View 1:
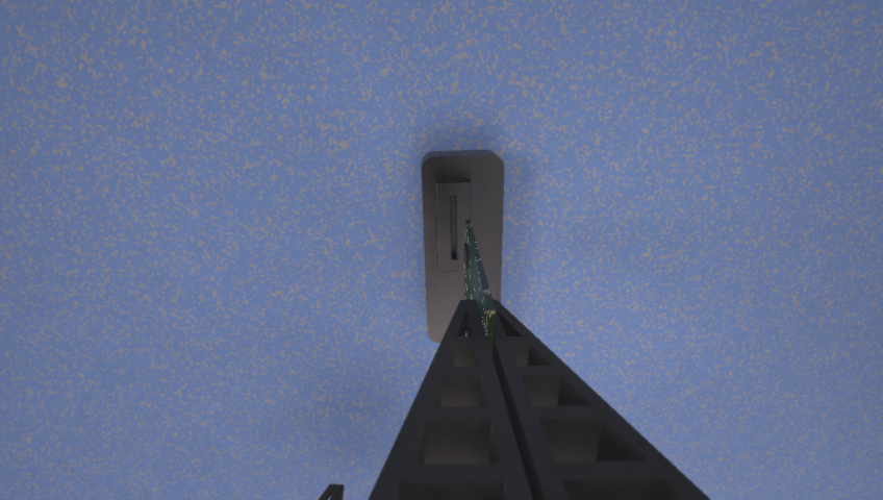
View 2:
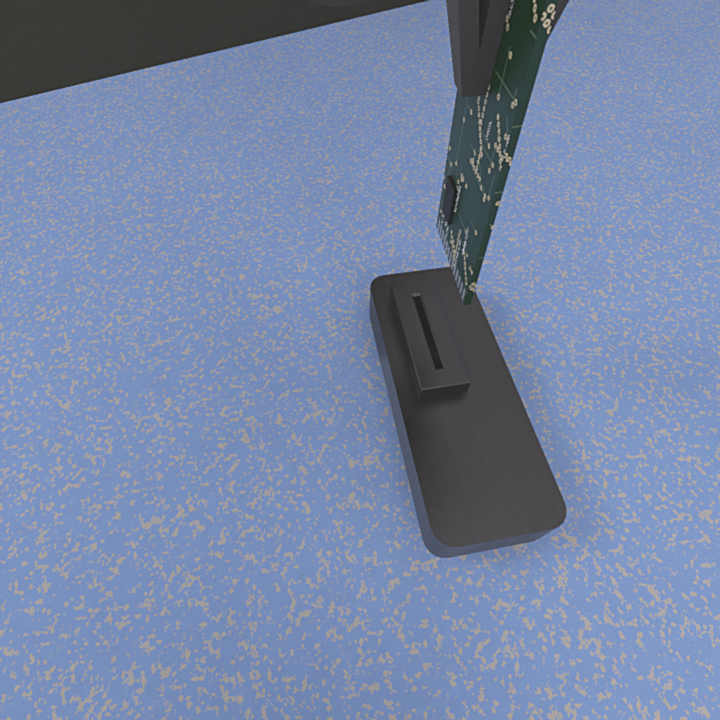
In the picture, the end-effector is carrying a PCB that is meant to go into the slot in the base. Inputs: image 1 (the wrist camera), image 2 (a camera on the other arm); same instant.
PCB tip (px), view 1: (466, 255)
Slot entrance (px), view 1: (454, 228)
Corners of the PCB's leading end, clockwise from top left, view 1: (465, 219), (469, 219), (467, 288), (463, 288)
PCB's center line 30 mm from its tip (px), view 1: (474, 291)
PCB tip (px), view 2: (452, 263)
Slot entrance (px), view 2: (427, 329)
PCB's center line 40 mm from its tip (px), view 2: (485, 102)
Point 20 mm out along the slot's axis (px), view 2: (437, 284)
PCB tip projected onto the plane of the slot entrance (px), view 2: (435, 331)
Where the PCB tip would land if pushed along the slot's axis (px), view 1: (459, 230)

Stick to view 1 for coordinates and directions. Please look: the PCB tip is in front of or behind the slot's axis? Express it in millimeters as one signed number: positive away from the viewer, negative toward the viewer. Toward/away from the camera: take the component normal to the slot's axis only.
1.7

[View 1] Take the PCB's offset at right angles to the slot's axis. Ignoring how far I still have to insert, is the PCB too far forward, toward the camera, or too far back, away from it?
It's too far back.

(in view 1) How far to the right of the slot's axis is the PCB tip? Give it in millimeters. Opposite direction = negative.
1.7

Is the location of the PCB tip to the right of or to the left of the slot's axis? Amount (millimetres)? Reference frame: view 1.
Right, 1.7 mm

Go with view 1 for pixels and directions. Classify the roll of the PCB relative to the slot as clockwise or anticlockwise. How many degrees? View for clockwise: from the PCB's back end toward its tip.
Clockwise, 2°

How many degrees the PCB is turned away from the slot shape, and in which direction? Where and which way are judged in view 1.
2° clockwise

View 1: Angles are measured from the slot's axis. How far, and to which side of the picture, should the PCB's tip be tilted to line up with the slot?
2° to the left
